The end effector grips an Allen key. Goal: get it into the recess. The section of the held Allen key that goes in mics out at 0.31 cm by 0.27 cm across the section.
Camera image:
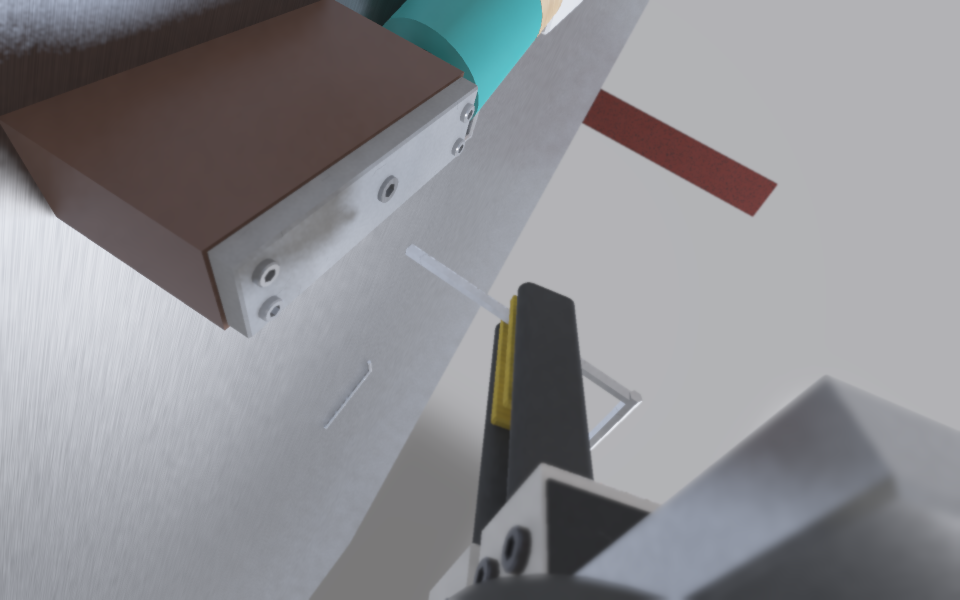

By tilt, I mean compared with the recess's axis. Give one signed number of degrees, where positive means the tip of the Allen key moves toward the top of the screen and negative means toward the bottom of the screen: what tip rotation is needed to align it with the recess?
-2
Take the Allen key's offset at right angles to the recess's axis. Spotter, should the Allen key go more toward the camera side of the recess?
No
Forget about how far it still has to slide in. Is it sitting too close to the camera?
Yes
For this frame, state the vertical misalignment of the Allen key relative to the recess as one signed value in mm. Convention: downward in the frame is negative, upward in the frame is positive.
-9 mm
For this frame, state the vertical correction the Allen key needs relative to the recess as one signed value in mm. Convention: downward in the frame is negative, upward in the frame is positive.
+9 mm
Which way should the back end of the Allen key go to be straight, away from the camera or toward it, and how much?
Away from the camera, 2 degrees.
